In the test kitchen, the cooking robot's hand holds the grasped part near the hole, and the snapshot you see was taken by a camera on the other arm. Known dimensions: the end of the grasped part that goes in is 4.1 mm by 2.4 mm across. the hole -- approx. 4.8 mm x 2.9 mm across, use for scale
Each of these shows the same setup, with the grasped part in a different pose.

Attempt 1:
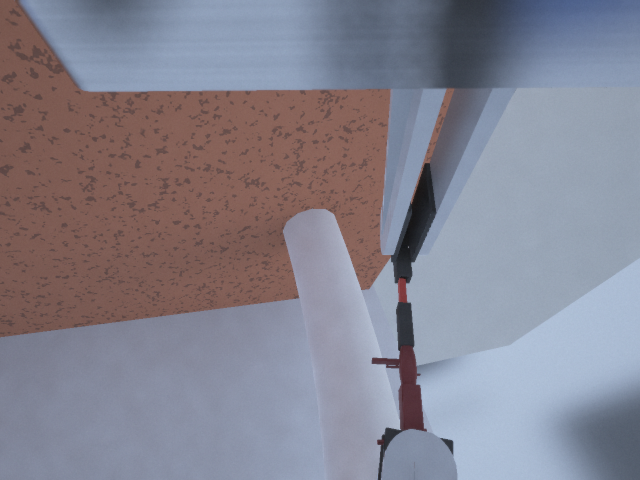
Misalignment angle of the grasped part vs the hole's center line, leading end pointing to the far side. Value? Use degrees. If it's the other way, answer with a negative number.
5
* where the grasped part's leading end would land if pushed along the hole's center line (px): (401, 277)
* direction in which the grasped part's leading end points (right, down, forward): [0.06, -0.80, 0.59]

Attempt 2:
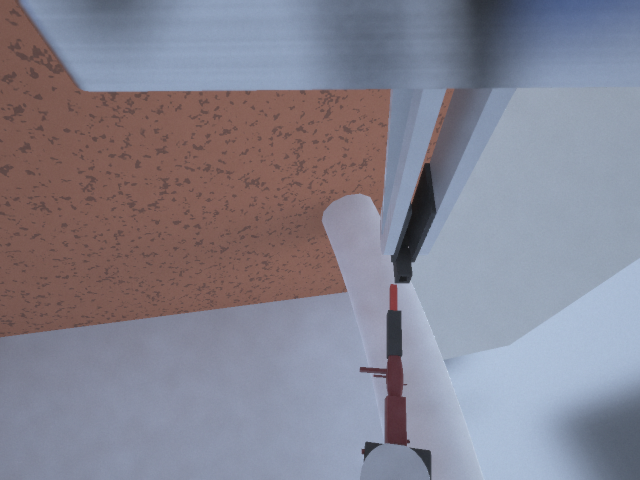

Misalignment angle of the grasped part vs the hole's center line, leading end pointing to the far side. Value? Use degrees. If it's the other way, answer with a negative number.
-2
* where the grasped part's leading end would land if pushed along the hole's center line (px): (392, 277)
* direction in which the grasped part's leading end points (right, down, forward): [0.08, -0.86, 0.50]

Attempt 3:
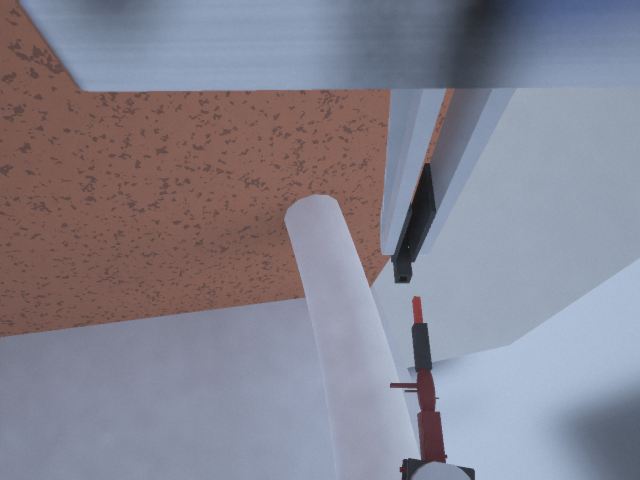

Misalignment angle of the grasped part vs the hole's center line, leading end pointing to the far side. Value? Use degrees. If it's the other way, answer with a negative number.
-2
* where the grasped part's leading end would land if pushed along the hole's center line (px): (414, 279)
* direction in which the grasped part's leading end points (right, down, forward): [0.02, -0.87, 0.50]

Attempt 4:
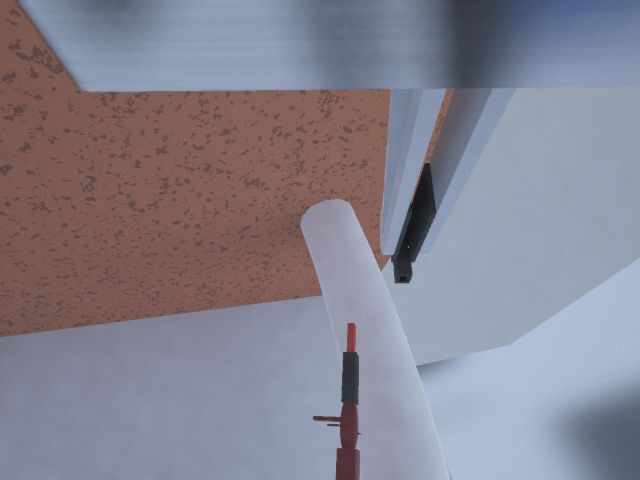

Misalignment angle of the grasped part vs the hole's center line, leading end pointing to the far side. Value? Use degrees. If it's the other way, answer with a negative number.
-1
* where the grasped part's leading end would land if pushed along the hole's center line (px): (351, 277)
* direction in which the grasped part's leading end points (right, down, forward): [0.07, -0.86, 0.51]

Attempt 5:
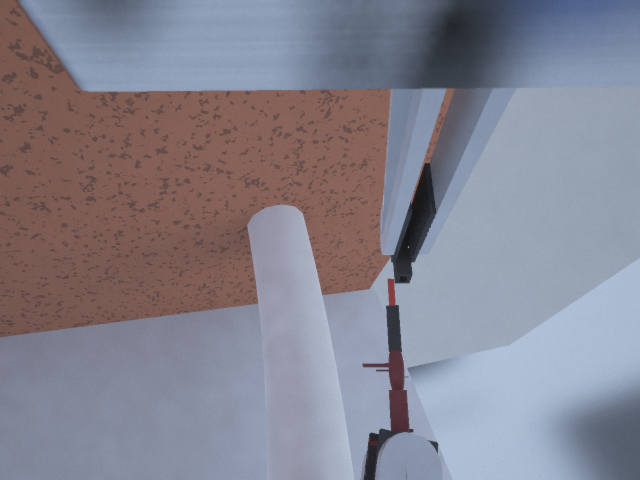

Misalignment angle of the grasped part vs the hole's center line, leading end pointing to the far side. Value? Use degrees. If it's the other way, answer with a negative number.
-9
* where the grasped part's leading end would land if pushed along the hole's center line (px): (390, 279)
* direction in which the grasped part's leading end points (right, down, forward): [0.01, -0.92, 0.40]

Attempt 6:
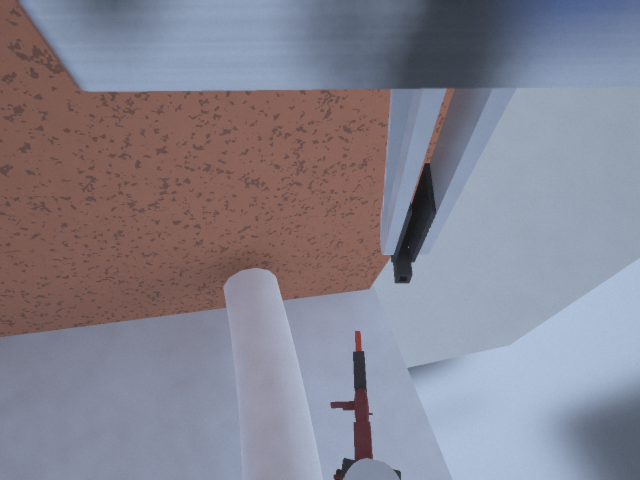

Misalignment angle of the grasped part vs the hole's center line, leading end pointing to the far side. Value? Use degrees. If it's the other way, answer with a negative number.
15
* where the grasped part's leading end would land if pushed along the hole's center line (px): (357, 309)
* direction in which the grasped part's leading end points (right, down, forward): [0.03, -0.68, 0.73]

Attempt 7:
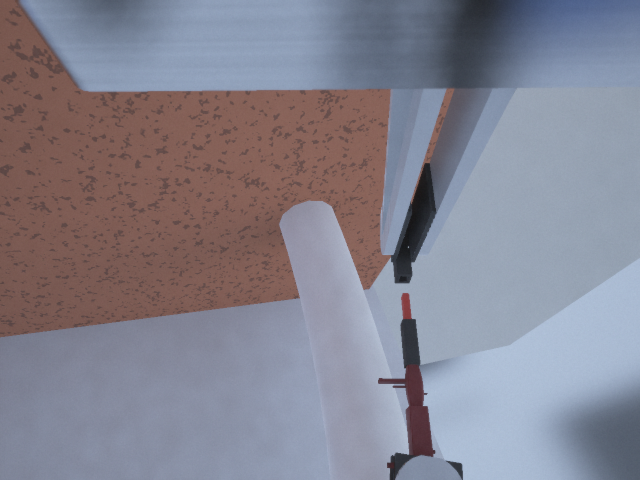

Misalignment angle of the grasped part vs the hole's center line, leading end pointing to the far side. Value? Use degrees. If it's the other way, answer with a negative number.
0
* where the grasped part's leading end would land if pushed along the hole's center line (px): (403, 279)
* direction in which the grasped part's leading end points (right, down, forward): [0.02, -0.85, 0.53]

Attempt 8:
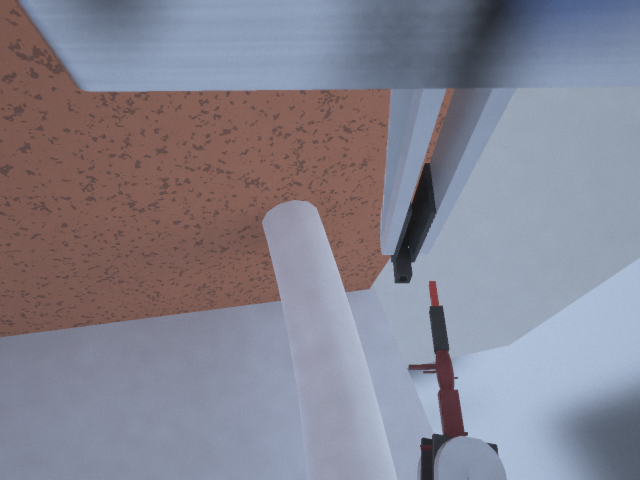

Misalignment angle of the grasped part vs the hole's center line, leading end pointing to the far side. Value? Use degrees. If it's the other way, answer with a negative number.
0
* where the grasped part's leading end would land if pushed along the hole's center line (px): (431, 279)
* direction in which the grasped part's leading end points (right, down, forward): [0.02, -0.85, 0.53]
